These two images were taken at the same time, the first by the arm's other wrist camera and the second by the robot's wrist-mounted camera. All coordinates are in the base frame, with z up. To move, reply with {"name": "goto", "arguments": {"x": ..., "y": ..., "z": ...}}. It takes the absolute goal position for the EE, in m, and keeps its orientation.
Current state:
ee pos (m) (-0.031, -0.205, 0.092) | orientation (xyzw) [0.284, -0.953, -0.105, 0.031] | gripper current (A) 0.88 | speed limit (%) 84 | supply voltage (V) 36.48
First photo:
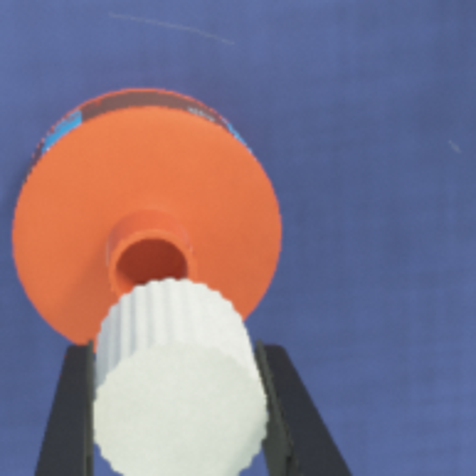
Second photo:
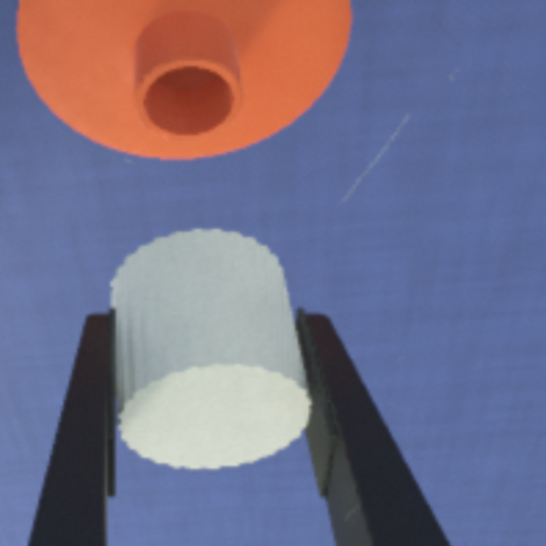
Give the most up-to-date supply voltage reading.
36.48 V
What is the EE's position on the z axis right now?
0.092
